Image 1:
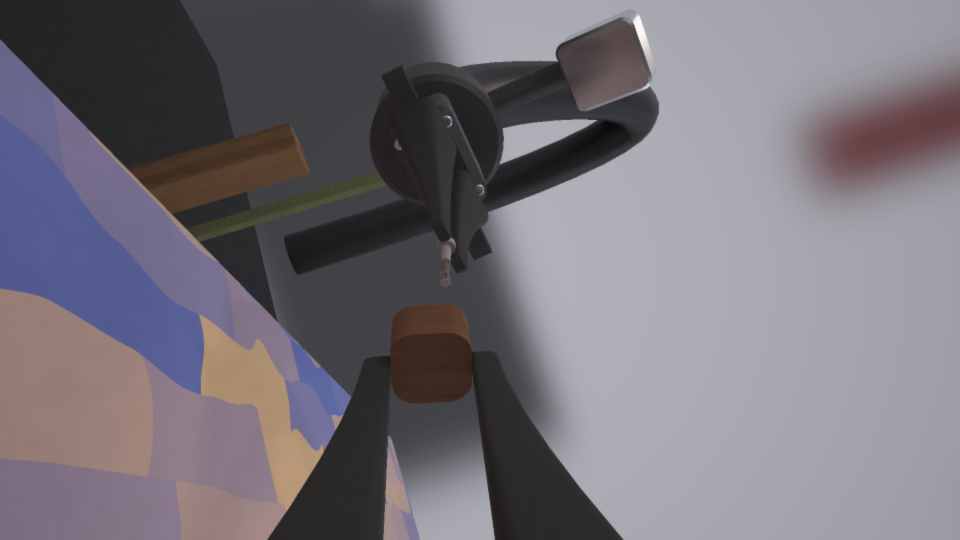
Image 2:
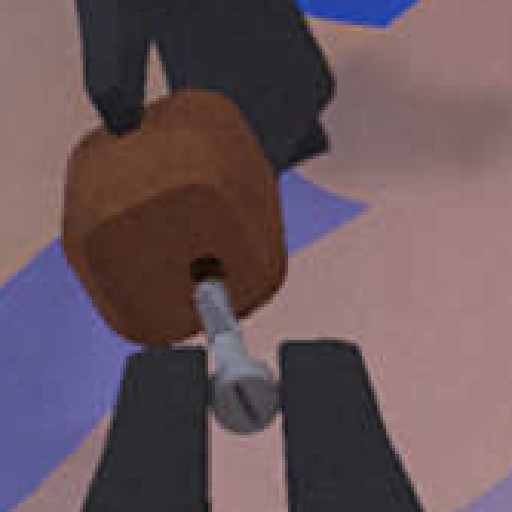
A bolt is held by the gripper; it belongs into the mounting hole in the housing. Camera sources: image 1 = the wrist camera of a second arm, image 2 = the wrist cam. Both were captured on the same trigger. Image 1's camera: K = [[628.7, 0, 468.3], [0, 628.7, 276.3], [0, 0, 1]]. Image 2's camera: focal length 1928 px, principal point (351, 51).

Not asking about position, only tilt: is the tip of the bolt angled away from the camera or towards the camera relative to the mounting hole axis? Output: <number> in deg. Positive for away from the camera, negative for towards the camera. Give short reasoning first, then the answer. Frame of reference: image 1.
Tip at (445, 283)
20 mm back along its center line: (446, 245)
If it were straight, that would be at (442, 254)
The difference has a component of 9.2 px towards the camera
At about 2.89 px/mm, that's 9.2 / 2.89 = 3.2 mm
Its rear end leans asin(3.2 / 20) = 9° that way, so its tip points away from the camera
Final answer: +9
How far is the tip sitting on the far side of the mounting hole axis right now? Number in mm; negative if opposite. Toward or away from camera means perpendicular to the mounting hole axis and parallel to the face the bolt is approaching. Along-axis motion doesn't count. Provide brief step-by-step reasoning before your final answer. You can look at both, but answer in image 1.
Image 1: tip at (445, 283), mounting hole at (421, 326)
Image 2: tip at (210, 295), mounting hole at (206, 270)
Let g be the gap along the axis, d the offset away from image 1's camera, and s the offset to the right in image 1
s ≈ 7.4 mm
In image 1 it looks 12.4 mm out along the axis: 0.51 g - 0.86 d + 0.04 s = 12.4
In image 2 it looks 2.2 mm out along the axis: 0.51 g + 0.34 d - 0.79 s = 2.2
Solving: g = 18.0 mm, d = -3.4 mm
Final answer: -3.4
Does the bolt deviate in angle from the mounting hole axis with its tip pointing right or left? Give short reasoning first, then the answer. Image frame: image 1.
Tip at (445, 283)
20 mm back along its center line: (446, 245)
If it were straight, that would be at (442, 254)
The difference has a component of 4.2 px right
At about 3.15 px/mm, that's 4.2 / 3.15 = 1.3 mm
Its rear end leans asin(1.3 / 20) = 4° that way, so its tip points left
Final answer: left
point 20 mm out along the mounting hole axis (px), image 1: (420, 292)
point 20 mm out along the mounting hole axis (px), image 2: (210, 384)
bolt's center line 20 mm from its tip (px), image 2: (244, 396)
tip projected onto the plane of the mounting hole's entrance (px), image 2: (207, 199)
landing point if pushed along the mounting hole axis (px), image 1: (448, 313)
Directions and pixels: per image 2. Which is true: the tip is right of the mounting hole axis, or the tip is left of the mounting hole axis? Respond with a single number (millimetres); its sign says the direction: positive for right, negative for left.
+0.3
